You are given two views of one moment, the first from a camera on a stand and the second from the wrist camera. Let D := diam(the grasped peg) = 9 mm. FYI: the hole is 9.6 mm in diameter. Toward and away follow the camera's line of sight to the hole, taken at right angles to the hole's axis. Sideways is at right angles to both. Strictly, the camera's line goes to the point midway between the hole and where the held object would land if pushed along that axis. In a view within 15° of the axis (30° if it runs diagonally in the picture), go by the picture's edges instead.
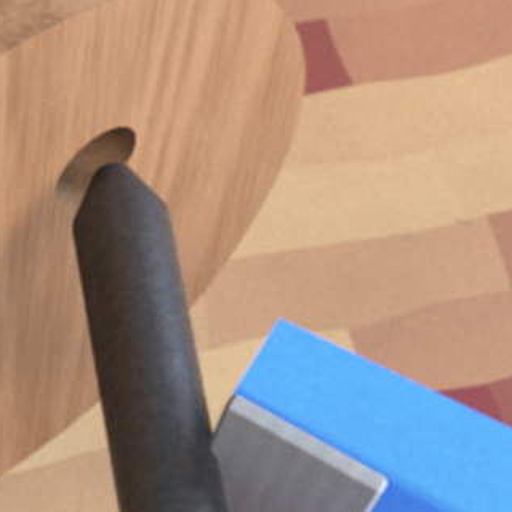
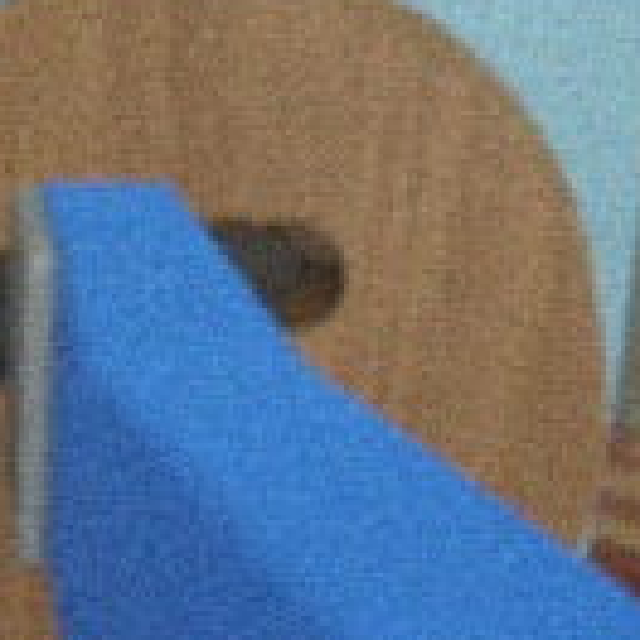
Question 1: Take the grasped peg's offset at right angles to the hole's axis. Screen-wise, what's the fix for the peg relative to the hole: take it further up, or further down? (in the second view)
Take it further down on the screen.

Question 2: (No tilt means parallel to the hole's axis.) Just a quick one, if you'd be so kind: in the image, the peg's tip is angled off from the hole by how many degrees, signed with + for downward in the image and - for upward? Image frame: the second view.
+2°

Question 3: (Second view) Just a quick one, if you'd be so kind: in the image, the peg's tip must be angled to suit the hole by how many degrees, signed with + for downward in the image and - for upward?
-2°

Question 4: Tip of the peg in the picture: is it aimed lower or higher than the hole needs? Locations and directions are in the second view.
lower

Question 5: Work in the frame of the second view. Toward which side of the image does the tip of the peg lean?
Right
